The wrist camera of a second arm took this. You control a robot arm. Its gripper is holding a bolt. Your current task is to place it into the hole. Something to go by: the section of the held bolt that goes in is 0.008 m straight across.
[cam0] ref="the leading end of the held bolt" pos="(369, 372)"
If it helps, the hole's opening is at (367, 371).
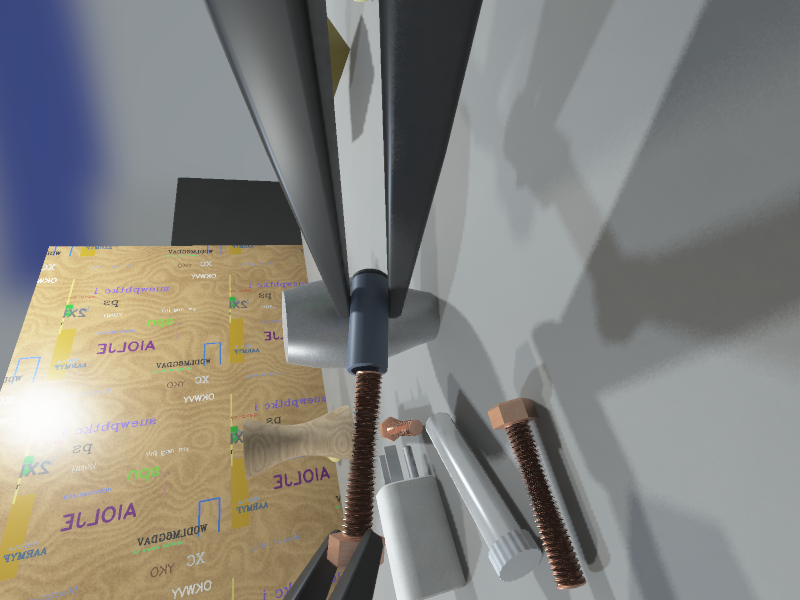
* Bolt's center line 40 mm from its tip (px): (357, 527)
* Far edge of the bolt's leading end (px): (369, 374)
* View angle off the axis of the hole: 71.5°
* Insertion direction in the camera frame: [0.00, -0.88, 0.48]
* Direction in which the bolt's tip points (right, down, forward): [0.05, -0.94, 0.33]
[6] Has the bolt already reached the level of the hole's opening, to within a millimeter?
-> Yes
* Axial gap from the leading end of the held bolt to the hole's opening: 0.7 mm
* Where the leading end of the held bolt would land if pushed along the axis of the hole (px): (369, 369)
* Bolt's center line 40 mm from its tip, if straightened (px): (363, 530)
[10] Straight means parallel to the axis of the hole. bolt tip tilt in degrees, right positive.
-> 2.2
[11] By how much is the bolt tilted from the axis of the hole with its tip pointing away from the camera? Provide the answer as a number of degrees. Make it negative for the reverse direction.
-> -9.3
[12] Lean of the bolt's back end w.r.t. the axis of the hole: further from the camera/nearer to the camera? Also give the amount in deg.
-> Further, 9.3°
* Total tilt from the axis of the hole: 9.5°
